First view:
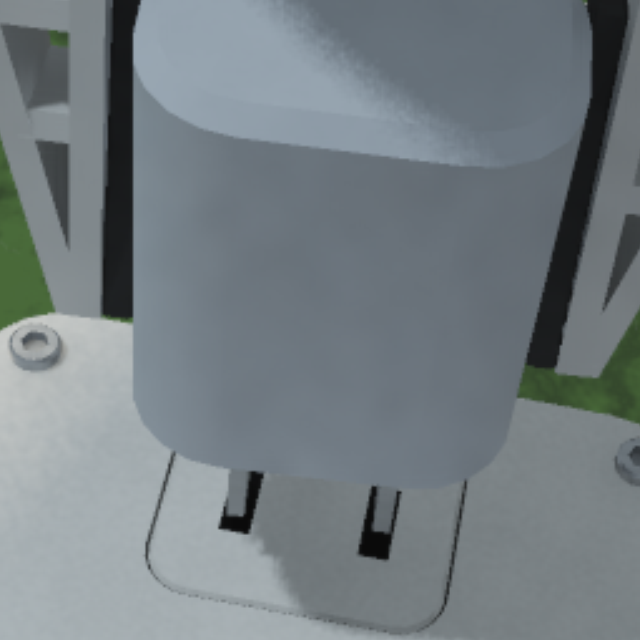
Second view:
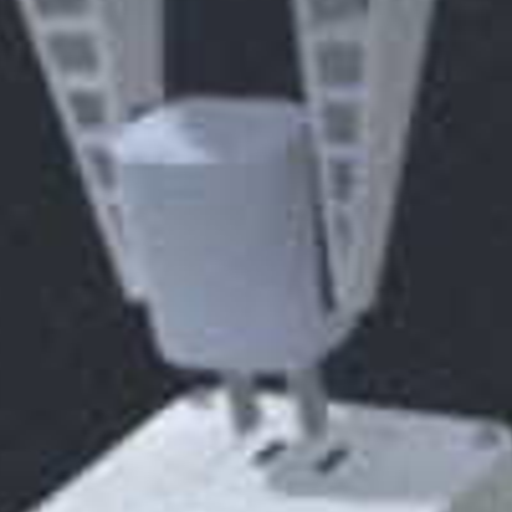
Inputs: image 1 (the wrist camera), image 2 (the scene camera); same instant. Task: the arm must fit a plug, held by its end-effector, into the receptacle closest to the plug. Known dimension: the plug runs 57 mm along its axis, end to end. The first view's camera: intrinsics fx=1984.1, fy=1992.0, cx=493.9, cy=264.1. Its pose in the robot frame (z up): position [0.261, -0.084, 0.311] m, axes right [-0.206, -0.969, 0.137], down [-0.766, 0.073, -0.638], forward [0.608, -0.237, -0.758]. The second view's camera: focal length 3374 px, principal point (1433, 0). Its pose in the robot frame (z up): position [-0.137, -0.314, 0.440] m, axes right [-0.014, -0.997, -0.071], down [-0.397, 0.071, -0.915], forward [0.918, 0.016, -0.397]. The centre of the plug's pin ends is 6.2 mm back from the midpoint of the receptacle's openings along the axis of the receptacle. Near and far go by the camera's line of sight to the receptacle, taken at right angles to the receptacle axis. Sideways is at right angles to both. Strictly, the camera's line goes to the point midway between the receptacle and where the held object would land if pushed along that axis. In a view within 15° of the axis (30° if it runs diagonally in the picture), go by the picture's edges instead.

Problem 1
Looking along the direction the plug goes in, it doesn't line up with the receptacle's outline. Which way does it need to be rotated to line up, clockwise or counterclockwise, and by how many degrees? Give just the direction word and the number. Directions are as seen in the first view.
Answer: clockwise 5
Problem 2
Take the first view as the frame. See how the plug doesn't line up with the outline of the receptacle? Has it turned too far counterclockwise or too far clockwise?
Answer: counterclockwise
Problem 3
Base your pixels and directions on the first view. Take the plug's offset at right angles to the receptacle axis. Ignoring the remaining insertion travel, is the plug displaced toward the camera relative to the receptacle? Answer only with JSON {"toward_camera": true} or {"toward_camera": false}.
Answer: {"toward_camera": true}
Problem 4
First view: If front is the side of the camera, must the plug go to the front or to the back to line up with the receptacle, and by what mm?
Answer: To the back, 3 mm.
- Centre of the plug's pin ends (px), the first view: (311, 495)
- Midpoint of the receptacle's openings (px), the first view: (311, 509)
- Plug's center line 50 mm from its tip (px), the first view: (360, 94)
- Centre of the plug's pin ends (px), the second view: (283, 432)
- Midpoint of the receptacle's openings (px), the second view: (299, 456)
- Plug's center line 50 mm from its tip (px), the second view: (219, 164)
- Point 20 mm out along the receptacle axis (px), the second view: (275, 352)
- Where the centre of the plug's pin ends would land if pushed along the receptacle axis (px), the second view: (291, 464)
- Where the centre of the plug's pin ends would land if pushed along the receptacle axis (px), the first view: (307, 533)
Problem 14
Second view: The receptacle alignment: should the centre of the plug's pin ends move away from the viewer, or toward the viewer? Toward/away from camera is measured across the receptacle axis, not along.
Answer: Away
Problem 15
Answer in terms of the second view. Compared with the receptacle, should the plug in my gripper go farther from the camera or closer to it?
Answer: It should go farther from the camera.
